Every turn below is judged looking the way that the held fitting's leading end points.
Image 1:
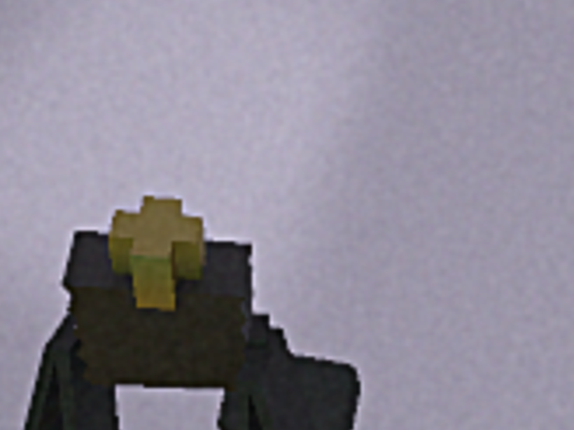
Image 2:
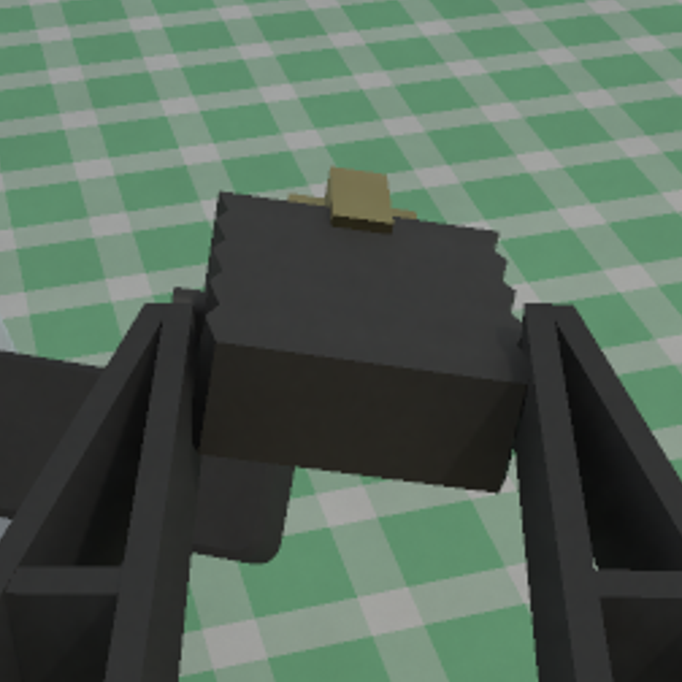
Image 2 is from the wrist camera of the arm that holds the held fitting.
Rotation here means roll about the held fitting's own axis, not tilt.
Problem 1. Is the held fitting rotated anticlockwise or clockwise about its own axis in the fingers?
clockwise
